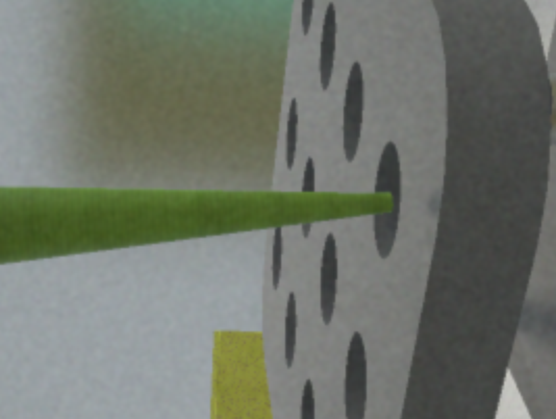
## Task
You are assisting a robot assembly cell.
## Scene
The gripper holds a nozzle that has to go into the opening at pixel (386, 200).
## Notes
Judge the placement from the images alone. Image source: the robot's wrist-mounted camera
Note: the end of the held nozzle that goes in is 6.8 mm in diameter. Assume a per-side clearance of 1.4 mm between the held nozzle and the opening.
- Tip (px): (390, 202)
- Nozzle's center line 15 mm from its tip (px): (183, 214)
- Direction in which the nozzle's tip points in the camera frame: [0.99, -0.06, 0.14]
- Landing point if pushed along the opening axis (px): (420, 204)
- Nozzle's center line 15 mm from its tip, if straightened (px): (182, 191)
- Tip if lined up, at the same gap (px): (360, 198)

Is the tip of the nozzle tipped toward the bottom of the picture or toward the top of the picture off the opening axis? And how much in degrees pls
6° up

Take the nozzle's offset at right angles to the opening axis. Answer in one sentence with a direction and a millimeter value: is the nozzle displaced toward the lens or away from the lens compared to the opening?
It is displaced 10.9 mm toward the lens.
